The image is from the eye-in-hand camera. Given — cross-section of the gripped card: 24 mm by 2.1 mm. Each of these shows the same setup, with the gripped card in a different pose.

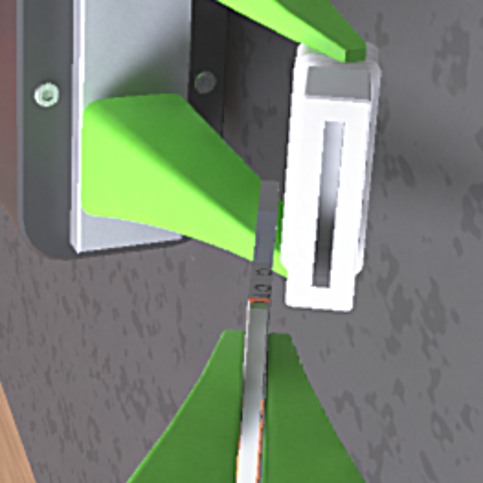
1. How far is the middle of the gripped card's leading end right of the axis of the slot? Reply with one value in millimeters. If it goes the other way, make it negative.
-7.1
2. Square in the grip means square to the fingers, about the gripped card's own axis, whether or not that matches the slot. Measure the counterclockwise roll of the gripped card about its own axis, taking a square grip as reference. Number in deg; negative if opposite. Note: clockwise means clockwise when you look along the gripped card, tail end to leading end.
0.0
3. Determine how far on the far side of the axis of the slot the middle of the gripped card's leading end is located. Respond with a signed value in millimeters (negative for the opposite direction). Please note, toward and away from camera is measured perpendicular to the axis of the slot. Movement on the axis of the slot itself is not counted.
0.0
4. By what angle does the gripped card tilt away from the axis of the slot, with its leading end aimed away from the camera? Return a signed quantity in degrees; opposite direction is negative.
1.1
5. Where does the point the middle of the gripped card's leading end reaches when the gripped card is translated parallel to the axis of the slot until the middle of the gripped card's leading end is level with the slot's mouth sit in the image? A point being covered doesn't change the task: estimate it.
(275, 200)

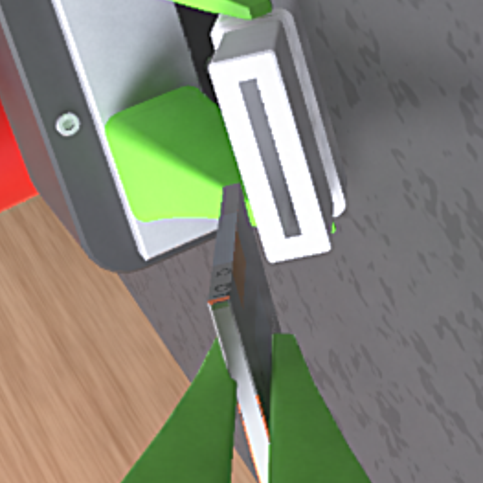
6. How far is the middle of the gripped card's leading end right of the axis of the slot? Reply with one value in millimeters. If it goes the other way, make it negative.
1.5
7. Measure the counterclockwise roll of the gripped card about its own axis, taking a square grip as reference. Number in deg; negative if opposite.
18.0
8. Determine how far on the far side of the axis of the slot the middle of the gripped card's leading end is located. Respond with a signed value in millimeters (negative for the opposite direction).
2.3
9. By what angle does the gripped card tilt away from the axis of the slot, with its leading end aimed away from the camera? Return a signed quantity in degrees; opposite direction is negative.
5.7
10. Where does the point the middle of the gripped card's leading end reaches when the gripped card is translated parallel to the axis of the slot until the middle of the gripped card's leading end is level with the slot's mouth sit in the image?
(277, 177)

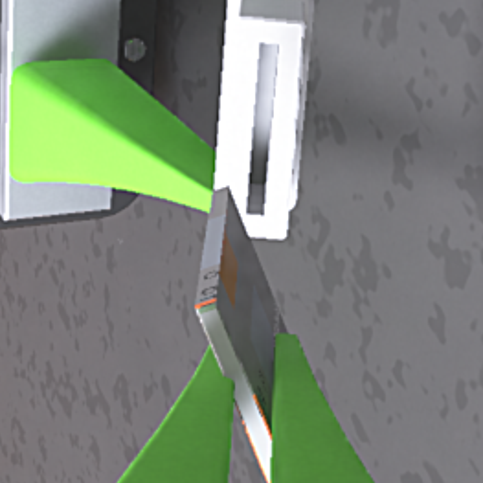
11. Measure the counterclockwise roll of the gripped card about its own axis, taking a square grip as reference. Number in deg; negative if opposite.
23.7
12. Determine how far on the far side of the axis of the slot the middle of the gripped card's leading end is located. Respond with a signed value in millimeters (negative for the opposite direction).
10.2
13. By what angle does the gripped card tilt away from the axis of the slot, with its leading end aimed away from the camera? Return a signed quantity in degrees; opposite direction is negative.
-0.1
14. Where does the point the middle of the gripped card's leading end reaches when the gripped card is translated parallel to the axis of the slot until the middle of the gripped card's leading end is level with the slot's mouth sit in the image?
(259, 201)

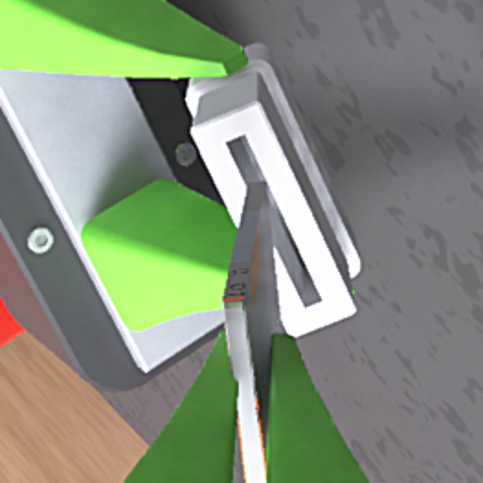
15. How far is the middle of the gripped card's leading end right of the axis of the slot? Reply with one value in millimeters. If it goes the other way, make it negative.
-0.8
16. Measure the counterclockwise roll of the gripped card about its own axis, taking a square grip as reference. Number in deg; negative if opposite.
10.1
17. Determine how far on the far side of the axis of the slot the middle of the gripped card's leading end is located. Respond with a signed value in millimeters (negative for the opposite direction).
3.0
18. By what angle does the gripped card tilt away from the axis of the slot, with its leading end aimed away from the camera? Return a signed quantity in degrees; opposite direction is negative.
-0.2
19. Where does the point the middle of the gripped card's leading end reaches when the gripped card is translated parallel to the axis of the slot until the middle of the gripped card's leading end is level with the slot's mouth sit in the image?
(268, 245)

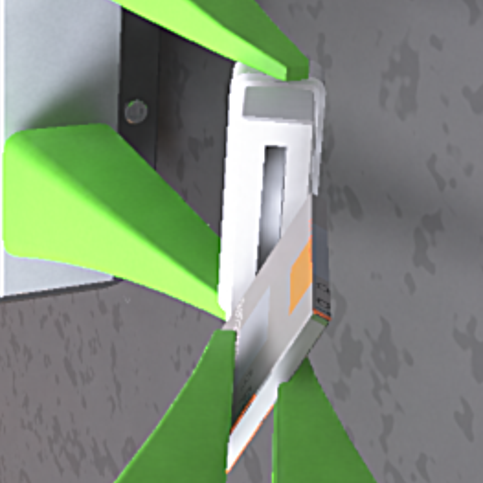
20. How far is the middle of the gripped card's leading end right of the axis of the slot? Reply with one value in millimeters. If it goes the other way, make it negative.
-0.2
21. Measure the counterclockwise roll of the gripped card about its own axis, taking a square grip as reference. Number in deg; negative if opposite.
-27.1
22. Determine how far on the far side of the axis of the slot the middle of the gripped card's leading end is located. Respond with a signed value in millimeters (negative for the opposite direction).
2.7
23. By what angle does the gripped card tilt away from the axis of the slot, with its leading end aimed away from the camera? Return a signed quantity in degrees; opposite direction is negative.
0.0
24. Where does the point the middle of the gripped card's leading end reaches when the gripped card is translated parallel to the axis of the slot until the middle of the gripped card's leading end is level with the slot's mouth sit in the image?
(266, 261)

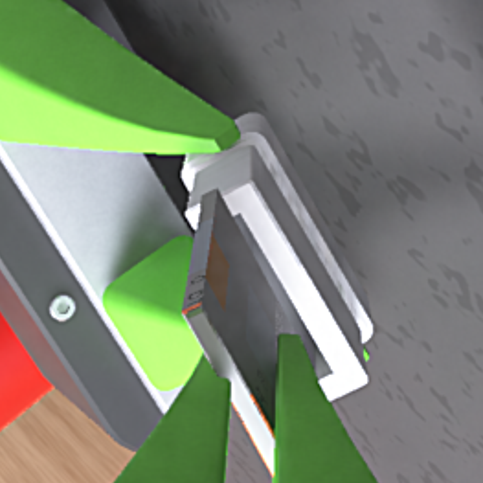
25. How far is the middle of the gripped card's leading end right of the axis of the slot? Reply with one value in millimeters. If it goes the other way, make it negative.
-3.0
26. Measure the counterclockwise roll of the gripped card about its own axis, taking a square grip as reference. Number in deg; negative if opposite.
29.9
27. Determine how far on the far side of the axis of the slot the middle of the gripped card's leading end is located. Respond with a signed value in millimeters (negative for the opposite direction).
-4.9
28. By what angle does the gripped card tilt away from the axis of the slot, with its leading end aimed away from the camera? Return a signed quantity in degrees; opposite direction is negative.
0.0
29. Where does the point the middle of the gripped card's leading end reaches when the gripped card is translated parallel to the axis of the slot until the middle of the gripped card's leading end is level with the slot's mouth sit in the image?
(255, 262)

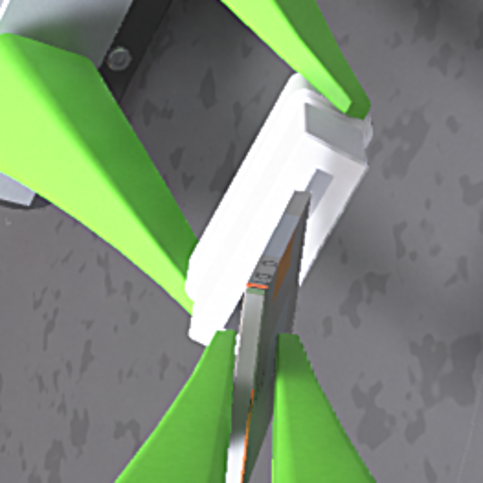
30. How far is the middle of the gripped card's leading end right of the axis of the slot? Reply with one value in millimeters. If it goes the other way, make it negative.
1.6
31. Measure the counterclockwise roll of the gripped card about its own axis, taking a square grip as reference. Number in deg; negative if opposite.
-3.3
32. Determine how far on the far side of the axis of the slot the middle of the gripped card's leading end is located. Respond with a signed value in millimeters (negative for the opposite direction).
1.1
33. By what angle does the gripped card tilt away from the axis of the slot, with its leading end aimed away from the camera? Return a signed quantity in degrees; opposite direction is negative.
3.7
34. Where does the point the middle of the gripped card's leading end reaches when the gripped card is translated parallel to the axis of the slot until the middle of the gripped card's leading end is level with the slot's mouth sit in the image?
(290, 261)
